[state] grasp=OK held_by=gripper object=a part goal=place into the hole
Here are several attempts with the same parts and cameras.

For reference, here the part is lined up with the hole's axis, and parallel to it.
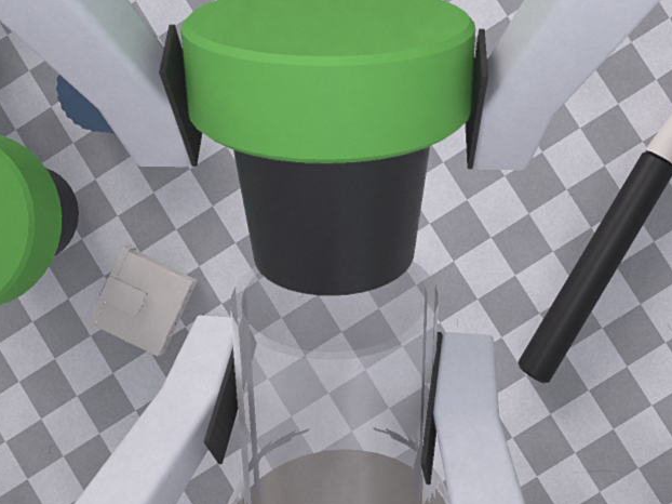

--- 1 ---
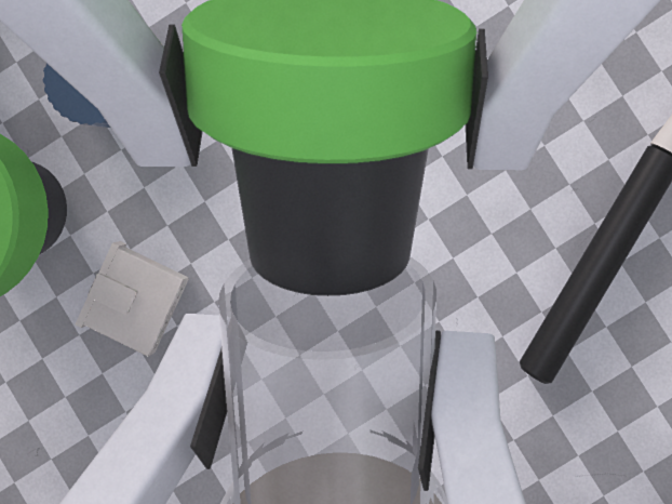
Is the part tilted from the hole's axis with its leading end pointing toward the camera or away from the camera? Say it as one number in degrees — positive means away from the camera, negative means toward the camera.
0
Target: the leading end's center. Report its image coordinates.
(330, 251)
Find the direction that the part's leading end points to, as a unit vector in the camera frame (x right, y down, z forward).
[-0.04, 0.92, 0.39]

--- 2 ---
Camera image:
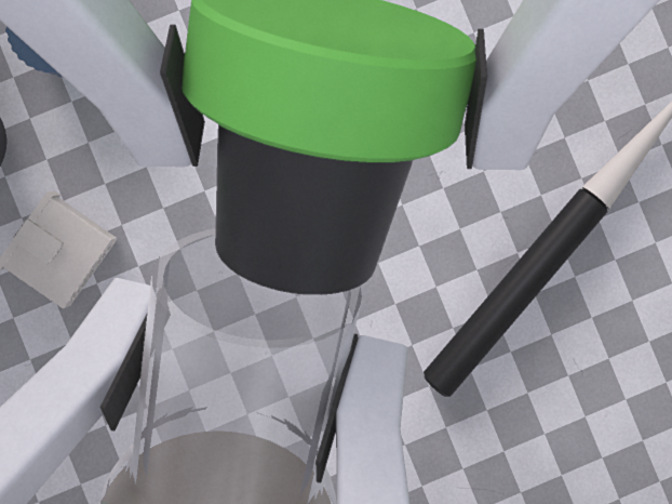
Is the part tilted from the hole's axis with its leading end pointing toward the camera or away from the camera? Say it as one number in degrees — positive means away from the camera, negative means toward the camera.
-3
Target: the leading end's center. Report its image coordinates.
(297, 251)
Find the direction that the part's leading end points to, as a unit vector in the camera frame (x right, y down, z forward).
[-0.21, 0.92, 0.34]

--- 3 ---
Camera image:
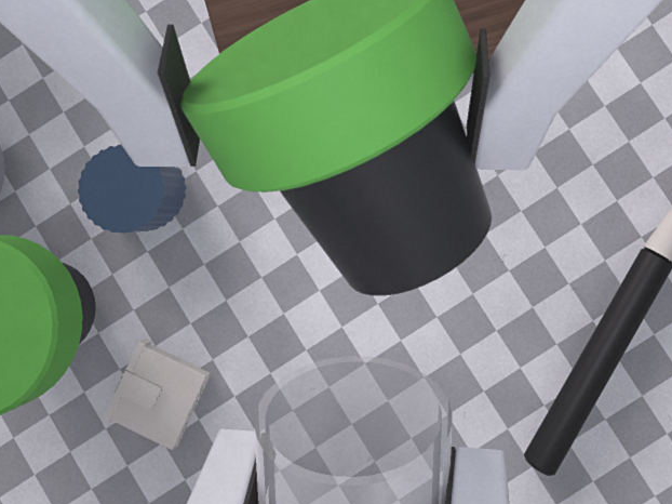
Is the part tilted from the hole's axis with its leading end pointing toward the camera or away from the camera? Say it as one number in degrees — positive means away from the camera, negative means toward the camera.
4
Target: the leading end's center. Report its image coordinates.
(417, 242)
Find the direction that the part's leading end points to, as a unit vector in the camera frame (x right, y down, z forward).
[0.41, 0.83, 0.38]

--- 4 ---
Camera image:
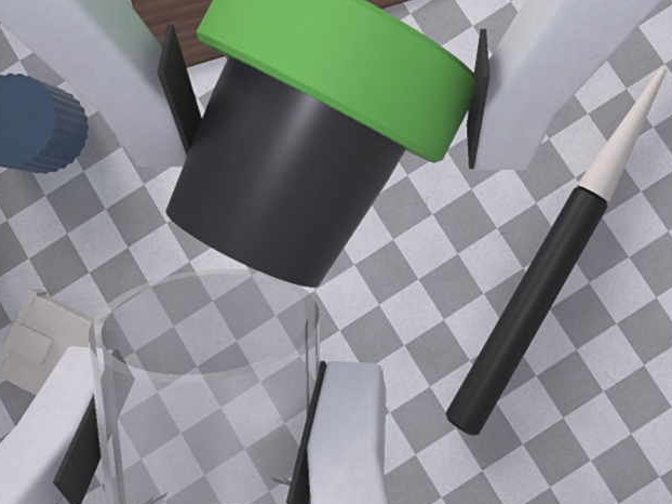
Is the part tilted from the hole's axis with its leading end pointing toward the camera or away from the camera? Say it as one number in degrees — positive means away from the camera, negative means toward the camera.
-12
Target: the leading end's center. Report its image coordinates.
(244, 246)
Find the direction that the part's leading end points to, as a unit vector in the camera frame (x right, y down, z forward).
[-0.46, 0.89, -0.03]

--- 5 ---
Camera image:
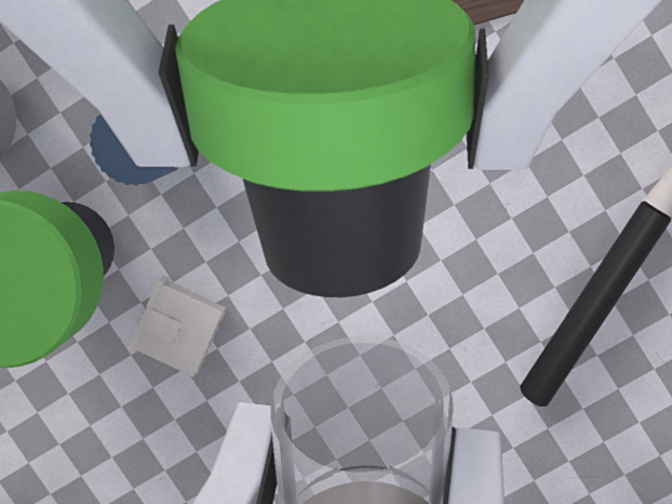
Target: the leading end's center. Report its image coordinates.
(343, 244)
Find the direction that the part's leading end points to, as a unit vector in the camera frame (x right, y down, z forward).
[0.02, 0.85, 0.53]

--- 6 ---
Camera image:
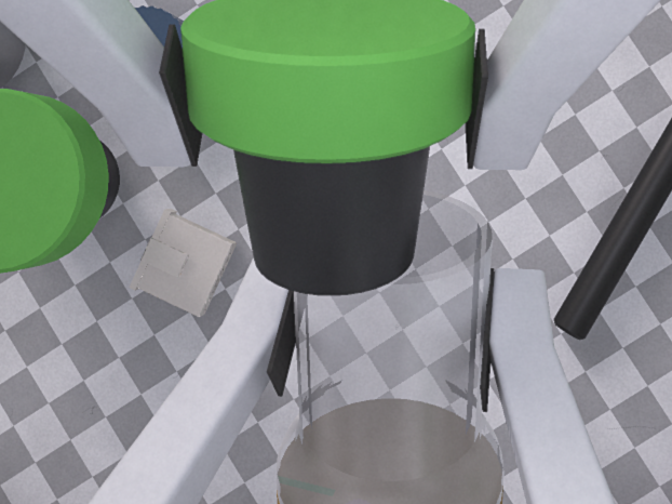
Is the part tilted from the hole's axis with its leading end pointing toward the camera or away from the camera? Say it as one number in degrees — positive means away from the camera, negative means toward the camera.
1
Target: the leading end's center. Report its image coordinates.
(334, 251)
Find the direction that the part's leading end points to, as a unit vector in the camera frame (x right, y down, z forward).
[-0.02, 0.92, 0.39]

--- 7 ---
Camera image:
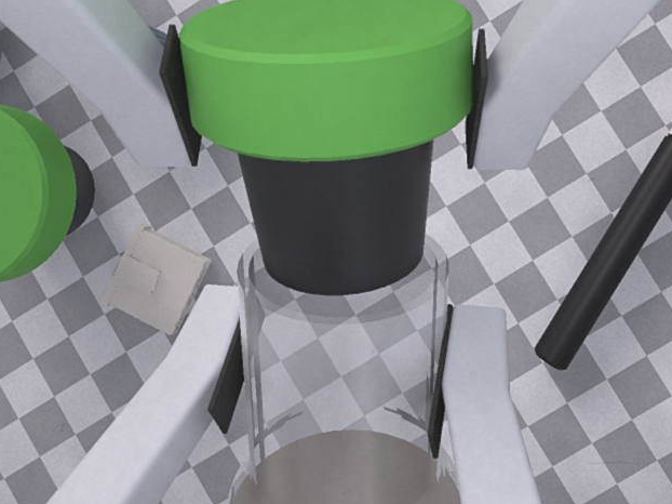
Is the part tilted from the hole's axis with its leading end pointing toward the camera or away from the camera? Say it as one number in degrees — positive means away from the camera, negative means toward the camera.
0
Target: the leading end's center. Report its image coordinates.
(343, 251)
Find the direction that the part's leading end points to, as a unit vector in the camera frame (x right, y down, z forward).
[0.03, 0.92, 0.38]
